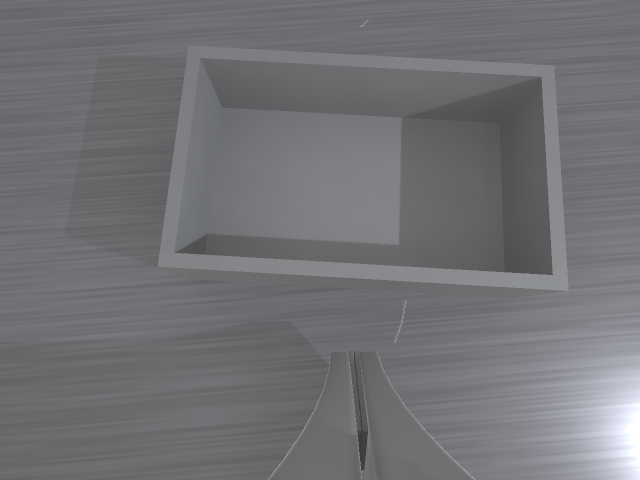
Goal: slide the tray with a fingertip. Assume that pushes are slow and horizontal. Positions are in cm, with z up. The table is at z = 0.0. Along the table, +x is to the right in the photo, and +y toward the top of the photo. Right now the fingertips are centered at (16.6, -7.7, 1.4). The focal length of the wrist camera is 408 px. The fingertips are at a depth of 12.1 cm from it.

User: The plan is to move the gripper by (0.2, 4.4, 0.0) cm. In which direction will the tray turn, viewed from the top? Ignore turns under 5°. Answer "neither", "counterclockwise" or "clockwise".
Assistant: neither
